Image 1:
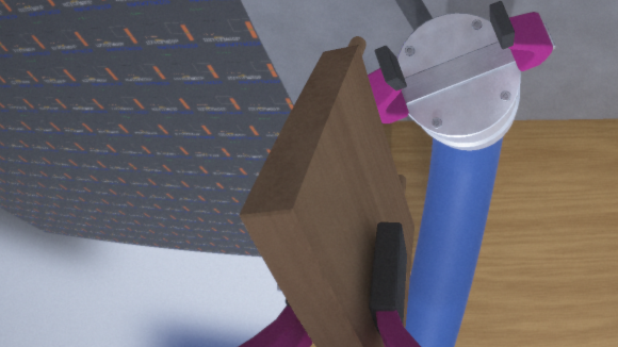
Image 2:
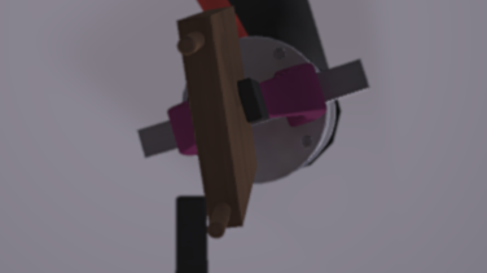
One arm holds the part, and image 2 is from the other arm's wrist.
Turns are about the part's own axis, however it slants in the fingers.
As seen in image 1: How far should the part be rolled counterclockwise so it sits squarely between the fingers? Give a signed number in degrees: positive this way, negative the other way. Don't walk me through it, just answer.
-10
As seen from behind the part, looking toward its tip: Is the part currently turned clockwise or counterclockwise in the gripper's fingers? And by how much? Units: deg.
10° counterclockwise
